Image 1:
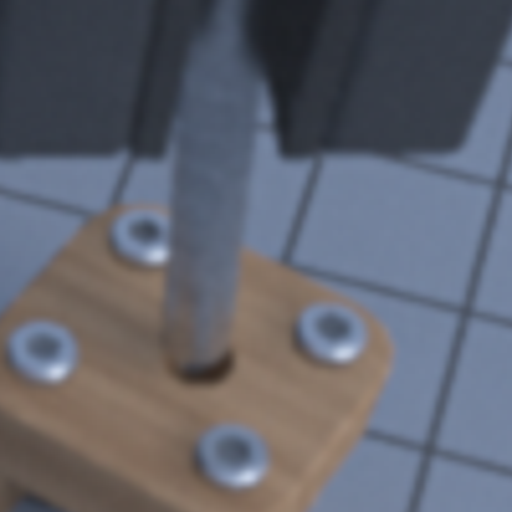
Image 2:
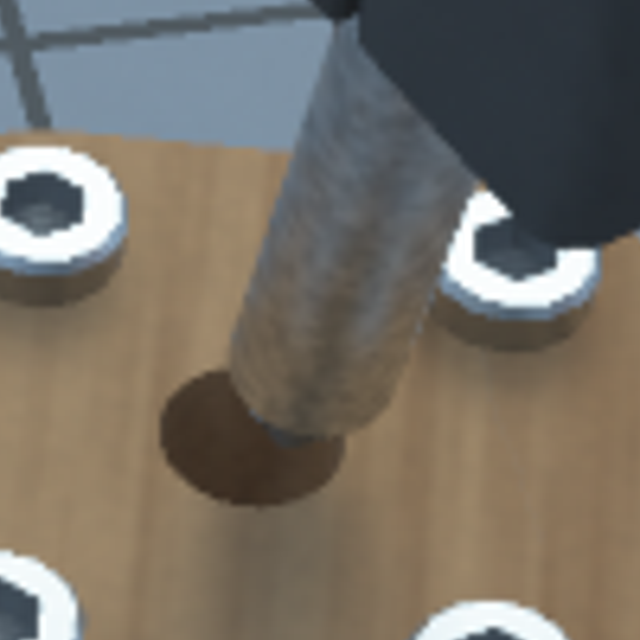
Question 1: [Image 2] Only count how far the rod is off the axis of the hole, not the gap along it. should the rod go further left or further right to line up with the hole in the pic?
further left
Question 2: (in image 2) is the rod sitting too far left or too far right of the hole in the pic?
too far right
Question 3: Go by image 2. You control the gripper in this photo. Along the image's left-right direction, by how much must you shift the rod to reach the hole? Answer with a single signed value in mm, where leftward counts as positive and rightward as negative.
+1.1 mm
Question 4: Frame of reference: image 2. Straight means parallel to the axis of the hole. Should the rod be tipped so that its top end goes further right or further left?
left
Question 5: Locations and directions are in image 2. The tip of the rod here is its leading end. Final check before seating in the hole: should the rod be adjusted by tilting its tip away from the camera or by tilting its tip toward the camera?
It should be adjusted by tilting its tip 5° toward the camera.
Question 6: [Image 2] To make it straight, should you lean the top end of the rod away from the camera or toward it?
away
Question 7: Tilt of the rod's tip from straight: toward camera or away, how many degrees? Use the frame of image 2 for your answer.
Away, 5°
